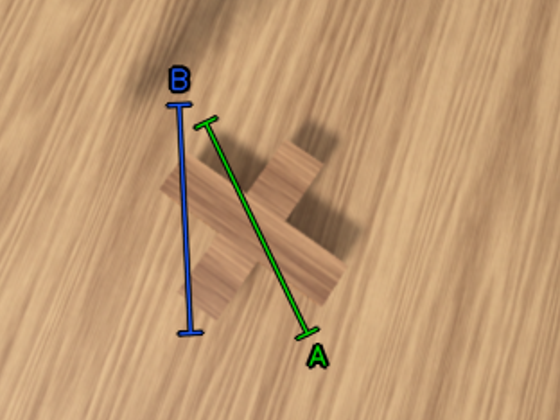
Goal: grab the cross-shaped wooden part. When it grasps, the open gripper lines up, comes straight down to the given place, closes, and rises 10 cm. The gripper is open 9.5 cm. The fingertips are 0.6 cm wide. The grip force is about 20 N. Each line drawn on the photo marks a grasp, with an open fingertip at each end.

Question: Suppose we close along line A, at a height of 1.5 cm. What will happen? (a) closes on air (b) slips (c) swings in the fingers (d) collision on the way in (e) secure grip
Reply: e
